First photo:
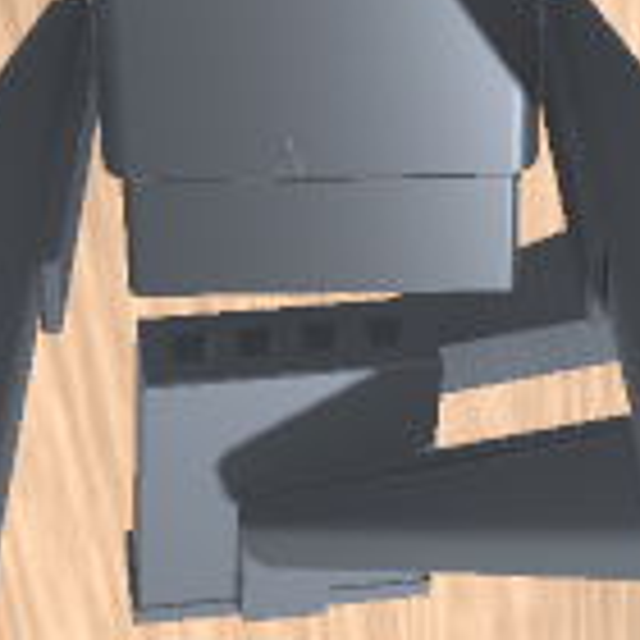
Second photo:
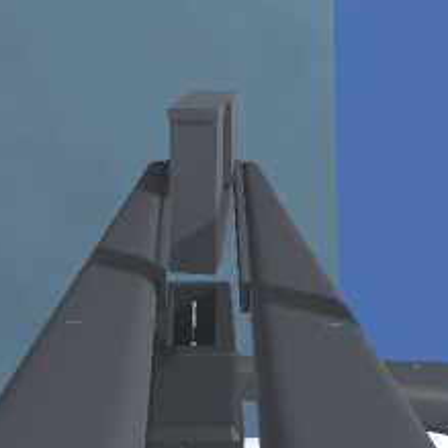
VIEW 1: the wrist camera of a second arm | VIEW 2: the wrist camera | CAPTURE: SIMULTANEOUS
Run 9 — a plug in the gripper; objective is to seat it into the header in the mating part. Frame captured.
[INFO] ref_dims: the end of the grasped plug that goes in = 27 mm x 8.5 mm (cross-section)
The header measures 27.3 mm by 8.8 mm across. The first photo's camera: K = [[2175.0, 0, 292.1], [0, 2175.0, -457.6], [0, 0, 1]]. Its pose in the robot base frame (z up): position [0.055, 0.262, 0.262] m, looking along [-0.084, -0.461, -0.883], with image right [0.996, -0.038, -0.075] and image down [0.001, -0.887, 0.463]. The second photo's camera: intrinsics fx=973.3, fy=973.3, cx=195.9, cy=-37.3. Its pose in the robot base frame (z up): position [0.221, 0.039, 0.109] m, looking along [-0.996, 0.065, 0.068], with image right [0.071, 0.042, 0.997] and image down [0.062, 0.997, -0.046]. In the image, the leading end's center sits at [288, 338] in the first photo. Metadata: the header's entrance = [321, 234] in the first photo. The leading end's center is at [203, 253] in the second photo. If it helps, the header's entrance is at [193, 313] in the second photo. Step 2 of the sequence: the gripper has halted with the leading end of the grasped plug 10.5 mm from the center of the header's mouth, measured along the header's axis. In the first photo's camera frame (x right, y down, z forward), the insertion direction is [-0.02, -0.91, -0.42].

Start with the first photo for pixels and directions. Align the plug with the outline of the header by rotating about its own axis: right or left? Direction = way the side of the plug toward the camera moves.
left

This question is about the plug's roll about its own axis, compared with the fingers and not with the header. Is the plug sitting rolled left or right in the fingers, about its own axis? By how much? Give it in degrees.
right, 8 degrees

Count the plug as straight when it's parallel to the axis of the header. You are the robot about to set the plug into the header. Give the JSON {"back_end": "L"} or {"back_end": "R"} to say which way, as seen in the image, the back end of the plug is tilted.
{"back_end": "L"}

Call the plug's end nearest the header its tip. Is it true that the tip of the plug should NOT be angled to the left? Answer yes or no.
no

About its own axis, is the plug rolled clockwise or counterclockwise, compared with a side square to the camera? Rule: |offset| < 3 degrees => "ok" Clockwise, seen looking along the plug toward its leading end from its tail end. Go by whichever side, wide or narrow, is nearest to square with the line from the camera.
clockwise

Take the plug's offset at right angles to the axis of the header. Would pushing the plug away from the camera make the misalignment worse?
No

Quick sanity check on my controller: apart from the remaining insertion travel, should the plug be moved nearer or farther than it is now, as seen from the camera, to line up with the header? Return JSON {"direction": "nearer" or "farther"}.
{"direction": "farther"}
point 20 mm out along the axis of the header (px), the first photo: [325, 401]
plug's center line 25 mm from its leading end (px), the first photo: [277, 536]
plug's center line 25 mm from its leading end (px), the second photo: [204, 123]
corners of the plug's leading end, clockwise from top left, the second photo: [192, 234], [233, 236], [215, 275], [168, 273]
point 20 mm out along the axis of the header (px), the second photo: [194, 209]
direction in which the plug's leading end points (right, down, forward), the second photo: [-0.01, 1.00, -0.02]
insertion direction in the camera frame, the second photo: [-0.01, 1.00, 0.05]
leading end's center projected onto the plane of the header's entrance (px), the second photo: [202, 307]
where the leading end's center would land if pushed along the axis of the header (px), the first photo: [286, 249]

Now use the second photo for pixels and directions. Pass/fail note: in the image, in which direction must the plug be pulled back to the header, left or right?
Left

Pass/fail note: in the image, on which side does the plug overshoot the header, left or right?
Right
